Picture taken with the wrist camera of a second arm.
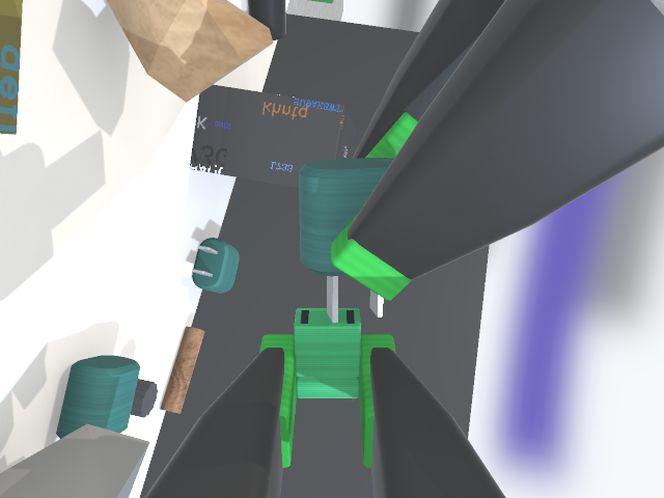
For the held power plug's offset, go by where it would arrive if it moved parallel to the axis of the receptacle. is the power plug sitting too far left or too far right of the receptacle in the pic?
too far right
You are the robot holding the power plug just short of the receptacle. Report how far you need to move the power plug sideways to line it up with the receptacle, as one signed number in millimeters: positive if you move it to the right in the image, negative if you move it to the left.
-7.4 mm
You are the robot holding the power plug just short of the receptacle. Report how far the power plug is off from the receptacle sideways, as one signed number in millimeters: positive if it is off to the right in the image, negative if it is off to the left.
+7.4 mm
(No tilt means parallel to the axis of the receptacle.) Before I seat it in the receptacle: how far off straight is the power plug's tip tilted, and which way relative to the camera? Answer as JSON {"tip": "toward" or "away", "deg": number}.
{"tip": "toward", "deg": 5}
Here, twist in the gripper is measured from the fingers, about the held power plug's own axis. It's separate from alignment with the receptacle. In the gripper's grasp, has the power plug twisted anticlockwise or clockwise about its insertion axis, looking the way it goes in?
Anticlockwise
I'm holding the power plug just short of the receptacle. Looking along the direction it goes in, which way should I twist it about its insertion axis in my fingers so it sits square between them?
Clockwise
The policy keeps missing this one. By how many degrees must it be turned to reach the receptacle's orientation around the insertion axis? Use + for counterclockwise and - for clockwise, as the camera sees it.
-15°
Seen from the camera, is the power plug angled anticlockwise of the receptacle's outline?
Yes
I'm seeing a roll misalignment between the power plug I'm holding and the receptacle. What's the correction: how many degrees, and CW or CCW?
15° CW
